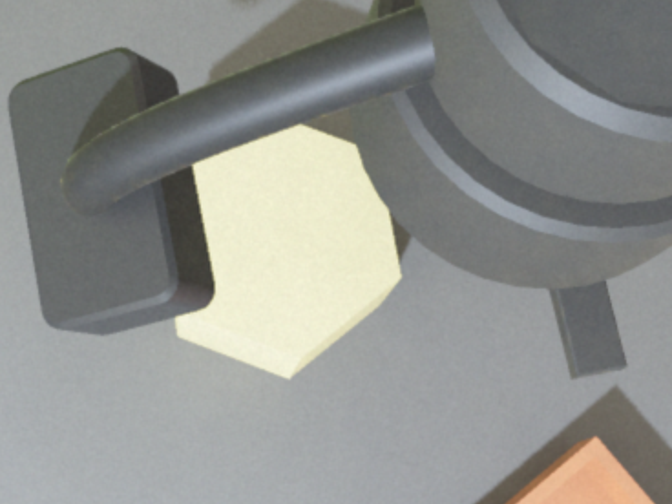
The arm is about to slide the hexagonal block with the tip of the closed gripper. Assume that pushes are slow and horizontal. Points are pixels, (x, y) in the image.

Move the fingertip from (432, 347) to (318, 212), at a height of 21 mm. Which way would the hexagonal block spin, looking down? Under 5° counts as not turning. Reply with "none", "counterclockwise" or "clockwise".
counterclockwise
